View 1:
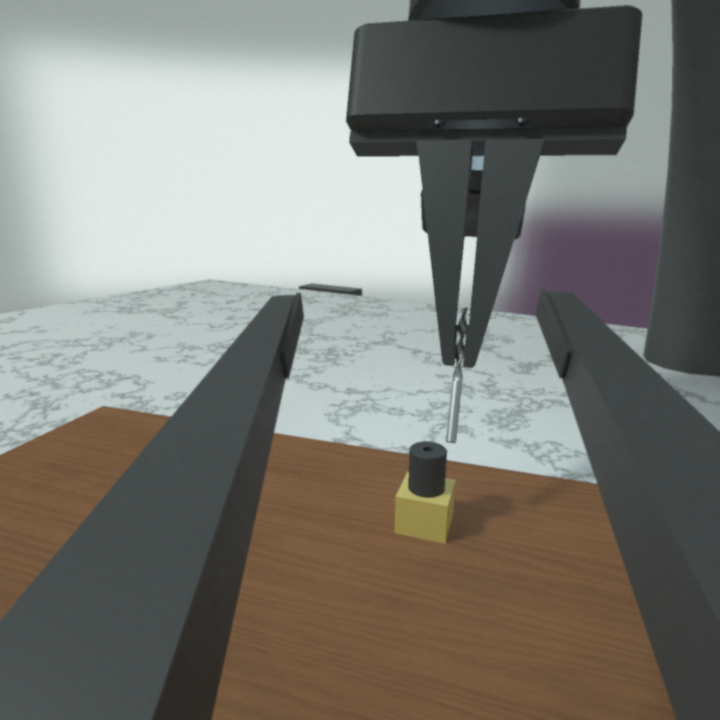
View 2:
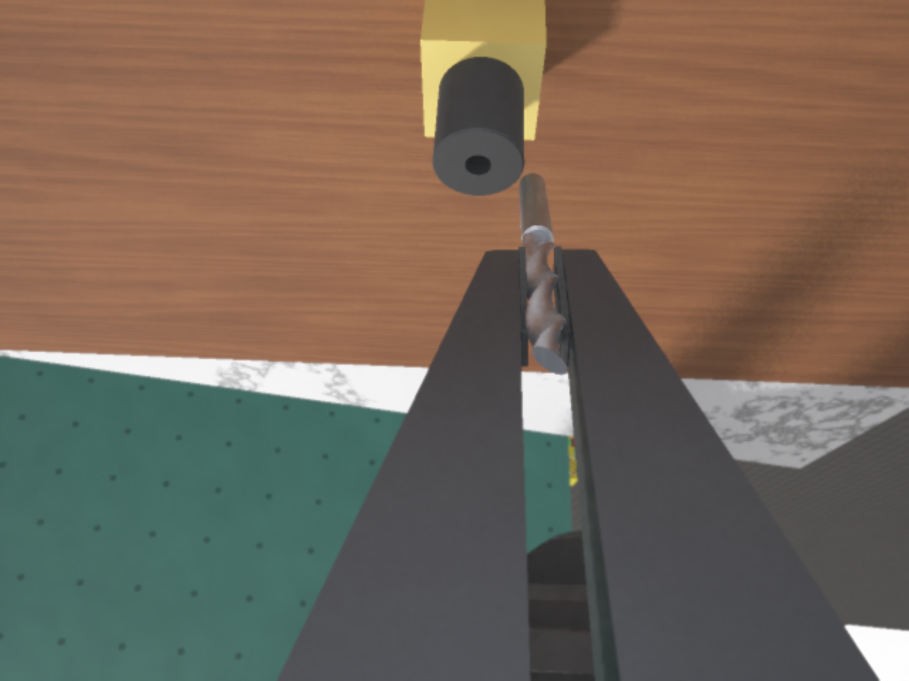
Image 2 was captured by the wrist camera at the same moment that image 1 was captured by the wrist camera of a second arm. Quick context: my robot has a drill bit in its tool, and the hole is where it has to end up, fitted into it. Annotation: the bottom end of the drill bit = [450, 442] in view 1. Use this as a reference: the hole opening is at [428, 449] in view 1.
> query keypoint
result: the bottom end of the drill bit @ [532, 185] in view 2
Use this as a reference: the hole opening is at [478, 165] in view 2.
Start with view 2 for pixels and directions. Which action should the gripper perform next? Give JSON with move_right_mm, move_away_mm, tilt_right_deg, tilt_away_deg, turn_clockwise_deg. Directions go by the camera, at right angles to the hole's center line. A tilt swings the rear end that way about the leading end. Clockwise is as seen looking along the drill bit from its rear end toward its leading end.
{"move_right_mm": -9.5, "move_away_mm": -0.4, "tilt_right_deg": 0, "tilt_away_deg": 29, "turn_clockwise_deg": 0}
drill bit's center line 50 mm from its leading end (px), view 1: [462, 330]
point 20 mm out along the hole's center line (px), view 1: [430, 406]
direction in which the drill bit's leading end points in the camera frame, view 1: [-0.14, 0.97, -0.19]
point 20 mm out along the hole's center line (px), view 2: [474, 253]
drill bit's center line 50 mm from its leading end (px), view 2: [545, 315]
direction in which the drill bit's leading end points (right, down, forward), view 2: [0.06, -0.48, 0.87]
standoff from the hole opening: 4.5 mm
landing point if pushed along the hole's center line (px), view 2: [531, 166]
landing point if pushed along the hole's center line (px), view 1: [450, 452]
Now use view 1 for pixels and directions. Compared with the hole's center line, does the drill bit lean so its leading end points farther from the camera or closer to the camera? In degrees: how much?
closer, 29°
